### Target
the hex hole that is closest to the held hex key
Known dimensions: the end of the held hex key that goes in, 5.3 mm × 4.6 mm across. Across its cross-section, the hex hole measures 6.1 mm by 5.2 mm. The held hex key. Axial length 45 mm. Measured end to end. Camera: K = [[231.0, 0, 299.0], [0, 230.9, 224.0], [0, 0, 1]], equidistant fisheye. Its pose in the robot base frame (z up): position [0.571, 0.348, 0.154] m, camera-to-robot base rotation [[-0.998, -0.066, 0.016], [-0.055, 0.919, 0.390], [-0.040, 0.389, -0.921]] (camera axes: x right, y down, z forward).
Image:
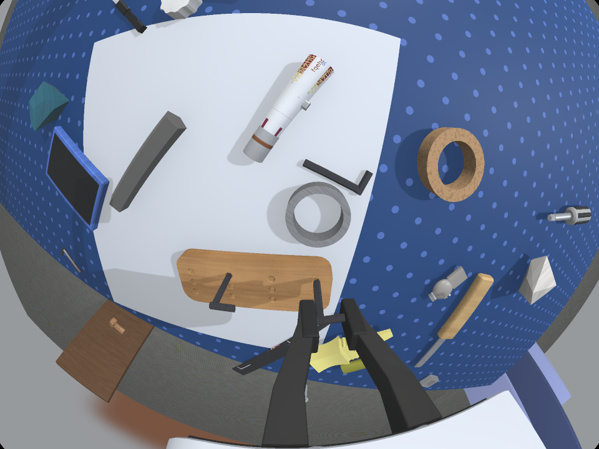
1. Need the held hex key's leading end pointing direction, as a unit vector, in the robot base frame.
[0.02, 0.06, -1.00]

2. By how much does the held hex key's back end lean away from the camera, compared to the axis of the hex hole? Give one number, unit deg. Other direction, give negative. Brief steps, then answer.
If it were straight, the held hex key would be seen about 37° from end-on
It's seen about 34° from end-on
Its back end leans 37 - 34 = 3° toward the camera, so its leading end points away from the camera
So: -3

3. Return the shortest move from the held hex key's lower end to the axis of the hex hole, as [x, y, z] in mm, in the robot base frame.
[0.3, 2.6, 0.0]

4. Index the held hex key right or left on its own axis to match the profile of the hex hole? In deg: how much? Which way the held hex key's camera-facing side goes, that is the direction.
Unclear from this view: probably between 22° left and 20° right. A closer look or another angle would help.

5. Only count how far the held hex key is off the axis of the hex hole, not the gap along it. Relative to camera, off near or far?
Near

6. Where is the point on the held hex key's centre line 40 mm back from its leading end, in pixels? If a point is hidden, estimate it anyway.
(319, 318)

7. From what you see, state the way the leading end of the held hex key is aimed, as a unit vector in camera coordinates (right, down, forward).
[0.02, -0.33, 0.94]

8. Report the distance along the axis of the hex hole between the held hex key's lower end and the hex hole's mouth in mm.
4.0 mm

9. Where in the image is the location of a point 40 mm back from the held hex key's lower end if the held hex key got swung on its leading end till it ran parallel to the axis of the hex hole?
(317, 321)

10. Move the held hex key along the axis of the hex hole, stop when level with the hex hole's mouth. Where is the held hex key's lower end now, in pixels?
(316, 278)

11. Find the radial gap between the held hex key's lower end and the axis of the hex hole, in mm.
2.6 mm
